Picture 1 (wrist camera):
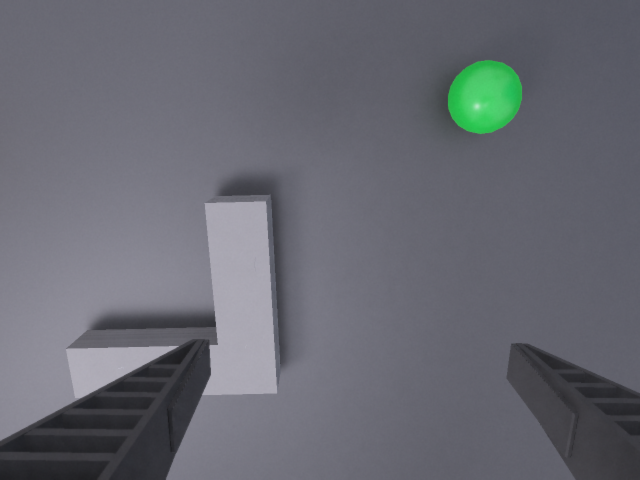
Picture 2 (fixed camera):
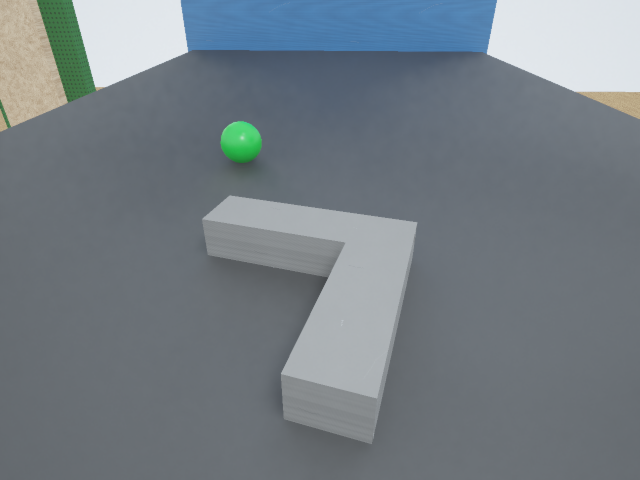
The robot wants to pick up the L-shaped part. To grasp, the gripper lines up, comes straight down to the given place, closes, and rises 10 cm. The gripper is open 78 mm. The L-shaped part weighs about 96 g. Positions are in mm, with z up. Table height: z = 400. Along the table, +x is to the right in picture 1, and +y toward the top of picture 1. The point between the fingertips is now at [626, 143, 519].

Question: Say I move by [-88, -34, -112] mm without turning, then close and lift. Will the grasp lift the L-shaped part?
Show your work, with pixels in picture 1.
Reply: Open fingertips: [98, 306] and [246, 308]
Their height above the table: 7 mm
Way in: a finger hits the L-shaped part at [243, 310].
Answer: No

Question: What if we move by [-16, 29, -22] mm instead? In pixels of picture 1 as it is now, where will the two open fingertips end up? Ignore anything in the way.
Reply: [168, 228] and [434, 232]

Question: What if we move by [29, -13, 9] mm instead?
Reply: [319, 423] and [632, 427]

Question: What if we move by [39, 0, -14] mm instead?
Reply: [354, 332] and [620, 335]

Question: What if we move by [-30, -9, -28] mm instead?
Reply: [142, 338] and [379, 341]

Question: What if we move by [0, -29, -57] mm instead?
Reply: [248, 351] and [441, 353]

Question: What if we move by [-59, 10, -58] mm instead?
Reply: [92, 256] and [295, 259]

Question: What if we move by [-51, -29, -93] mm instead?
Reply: [154, 313] and [315, 316]
